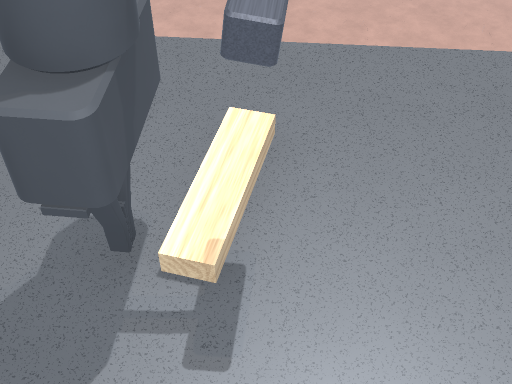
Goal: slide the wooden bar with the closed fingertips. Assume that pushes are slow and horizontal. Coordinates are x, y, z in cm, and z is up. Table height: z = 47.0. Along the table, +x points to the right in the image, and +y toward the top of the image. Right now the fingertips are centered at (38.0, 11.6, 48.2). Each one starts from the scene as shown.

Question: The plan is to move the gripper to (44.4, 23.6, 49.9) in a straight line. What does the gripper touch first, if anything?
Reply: Nothing

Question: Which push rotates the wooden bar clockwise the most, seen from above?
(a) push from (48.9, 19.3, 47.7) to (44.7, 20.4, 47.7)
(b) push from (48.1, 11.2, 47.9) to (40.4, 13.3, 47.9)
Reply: (b)

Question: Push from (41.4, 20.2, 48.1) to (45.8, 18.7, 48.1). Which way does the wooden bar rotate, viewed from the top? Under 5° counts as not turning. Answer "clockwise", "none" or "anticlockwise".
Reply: clockwise

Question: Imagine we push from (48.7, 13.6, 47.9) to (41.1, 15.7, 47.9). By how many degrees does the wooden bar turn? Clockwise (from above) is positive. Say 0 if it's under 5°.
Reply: 37

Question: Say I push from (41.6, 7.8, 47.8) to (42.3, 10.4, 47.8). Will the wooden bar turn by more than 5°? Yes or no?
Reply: No

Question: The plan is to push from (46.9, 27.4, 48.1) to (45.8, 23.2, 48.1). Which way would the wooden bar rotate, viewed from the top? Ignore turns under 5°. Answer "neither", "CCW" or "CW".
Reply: neither

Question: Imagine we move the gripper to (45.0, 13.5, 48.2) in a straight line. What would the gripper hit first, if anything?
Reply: The wooden bar

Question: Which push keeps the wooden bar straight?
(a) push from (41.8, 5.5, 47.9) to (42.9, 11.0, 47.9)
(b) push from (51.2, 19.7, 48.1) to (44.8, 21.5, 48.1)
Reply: (a)

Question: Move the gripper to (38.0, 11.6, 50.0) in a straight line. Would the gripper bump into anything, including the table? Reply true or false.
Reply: false

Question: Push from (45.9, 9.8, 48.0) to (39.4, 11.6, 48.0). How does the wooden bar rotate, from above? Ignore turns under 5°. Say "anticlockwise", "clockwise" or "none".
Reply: clockwise
